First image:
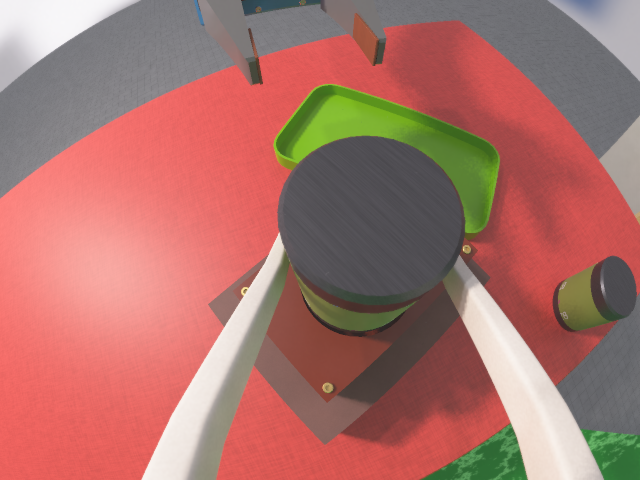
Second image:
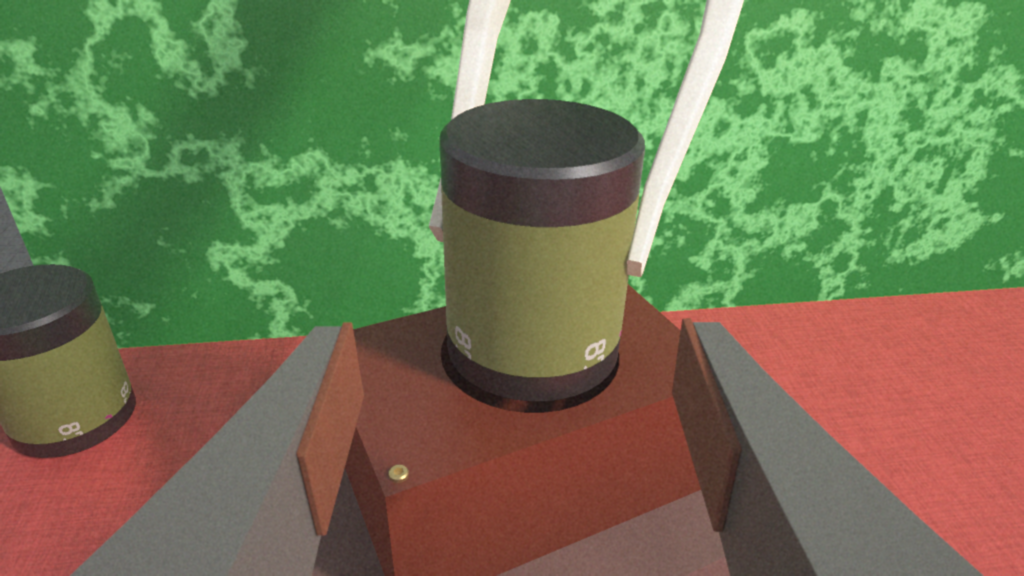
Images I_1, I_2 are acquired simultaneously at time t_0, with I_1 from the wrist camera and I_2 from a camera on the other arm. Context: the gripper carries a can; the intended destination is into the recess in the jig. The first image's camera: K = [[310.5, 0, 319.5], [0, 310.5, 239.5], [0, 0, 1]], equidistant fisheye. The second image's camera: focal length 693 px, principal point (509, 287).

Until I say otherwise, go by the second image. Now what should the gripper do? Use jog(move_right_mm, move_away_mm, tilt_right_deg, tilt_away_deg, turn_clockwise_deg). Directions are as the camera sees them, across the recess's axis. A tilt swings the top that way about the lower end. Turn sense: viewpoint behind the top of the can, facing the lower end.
jog(-0.8, 0.1, 0, 0, 0)
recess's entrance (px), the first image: (357, 278)
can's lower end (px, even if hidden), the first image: (356, 278)
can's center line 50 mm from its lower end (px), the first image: (366, 240)
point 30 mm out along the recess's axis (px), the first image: (363, 259)
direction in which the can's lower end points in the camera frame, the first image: [0.04, 0.39, 0.92]
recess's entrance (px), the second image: (530, 350)
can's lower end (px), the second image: (532, 347)
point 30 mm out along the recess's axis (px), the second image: (533, 274)
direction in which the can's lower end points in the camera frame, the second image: [-0.02, 0.84, 0.55]
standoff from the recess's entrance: 1.4 mm
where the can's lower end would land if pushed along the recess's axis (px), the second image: (532, 351)
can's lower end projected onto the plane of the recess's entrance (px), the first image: (356, 278)
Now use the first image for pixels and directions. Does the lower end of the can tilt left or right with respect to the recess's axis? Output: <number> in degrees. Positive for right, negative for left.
0
